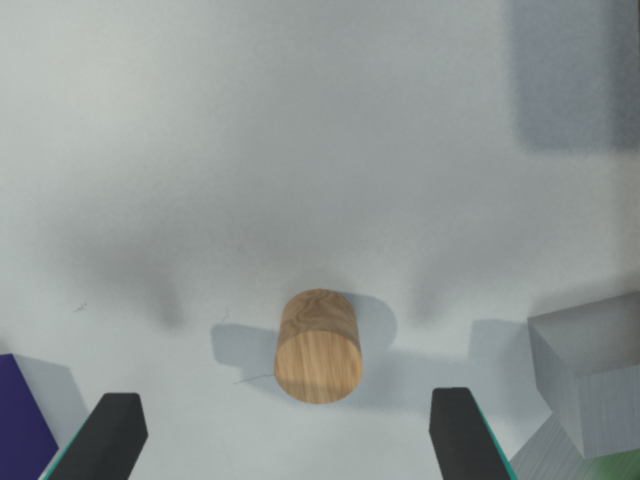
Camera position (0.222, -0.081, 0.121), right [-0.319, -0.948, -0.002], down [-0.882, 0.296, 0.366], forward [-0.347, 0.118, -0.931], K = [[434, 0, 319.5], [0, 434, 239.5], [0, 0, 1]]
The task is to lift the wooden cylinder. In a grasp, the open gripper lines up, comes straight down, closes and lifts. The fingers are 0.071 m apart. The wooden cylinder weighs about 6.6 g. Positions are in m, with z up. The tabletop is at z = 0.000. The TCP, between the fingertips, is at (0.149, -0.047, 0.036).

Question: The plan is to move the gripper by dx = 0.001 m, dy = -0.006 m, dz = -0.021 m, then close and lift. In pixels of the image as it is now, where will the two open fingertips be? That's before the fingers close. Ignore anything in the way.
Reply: (190, 355) and (433, 351)

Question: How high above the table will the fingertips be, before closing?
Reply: 0.015 m

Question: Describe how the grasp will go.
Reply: It's held firmly, and lifts cleanly.
